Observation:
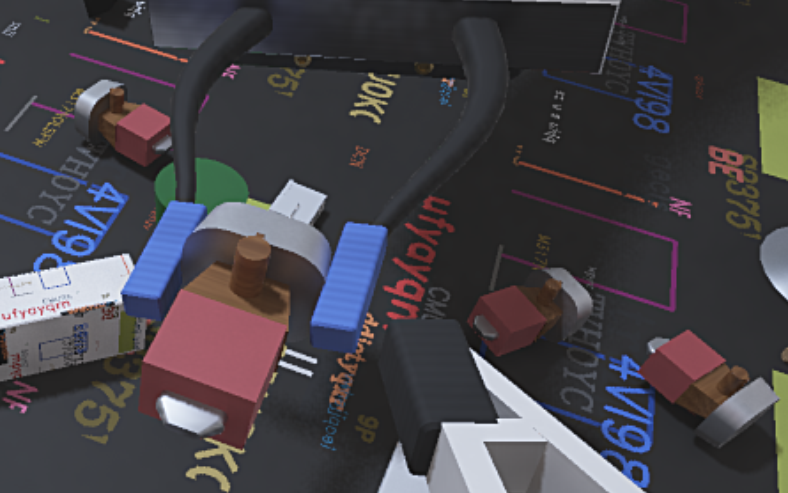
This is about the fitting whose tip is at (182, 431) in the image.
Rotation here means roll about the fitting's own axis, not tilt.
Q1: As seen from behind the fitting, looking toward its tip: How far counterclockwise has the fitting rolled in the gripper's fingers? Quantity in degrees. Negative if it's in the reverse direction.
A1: 13
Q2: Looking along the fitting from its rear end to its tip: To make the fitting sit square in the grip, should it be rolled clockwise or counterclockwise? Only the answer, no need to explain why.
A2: clockwise
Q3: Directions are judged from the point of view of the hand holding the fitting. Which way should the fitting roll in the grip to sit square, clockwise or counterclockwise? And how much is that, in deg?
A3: clockwise, 13°
